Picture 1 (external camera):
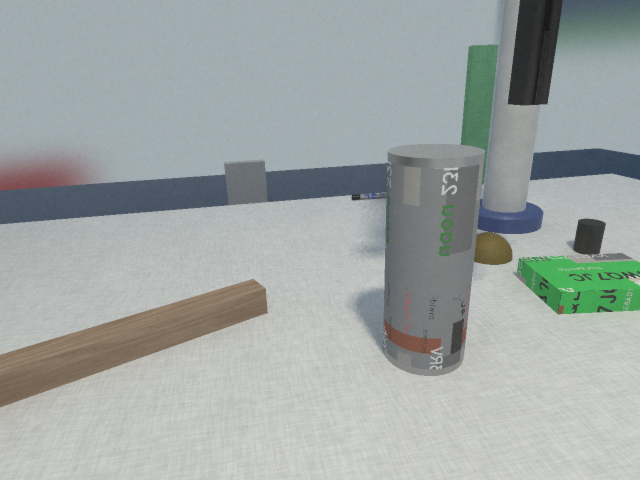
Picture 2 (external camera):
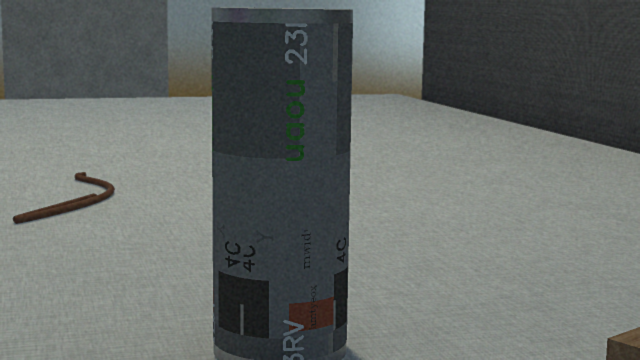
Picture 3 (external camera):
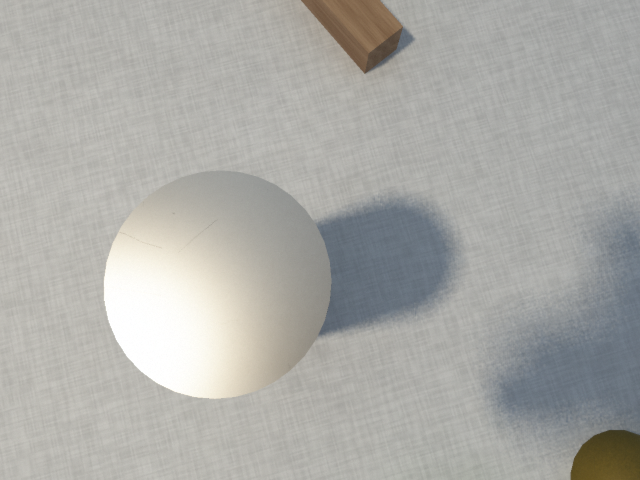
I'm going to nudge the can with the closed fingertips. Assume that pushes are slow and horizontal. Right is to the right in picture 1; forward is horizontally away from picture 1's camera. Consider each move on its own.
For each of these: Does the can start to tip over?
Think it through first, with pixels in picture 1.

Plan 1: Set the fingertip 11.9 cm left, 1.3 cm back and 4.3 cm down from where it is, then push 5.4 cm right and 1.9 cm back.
Center of mass: (428, 259)
Path: (336, 183) to (430, 188)
The push is 11.2 cm up, and the edge of the base is 2.6 cm past the center of mass.
Tipping takes table friction over about 0.2, and most tables have more.
Answer: Yes.

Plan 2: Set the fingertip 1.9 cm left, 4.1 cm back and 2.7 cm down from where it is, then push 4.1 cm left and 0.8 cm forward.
Center of mass: (428, 259)
Path: (519, 160) to (440, 160)
The push is 12.9 cm up, and the edge of the base is 2.6 cm past the center of mass.
Tipping takes table friction over about 0.2, and most tables have more.
Answer: Yes.
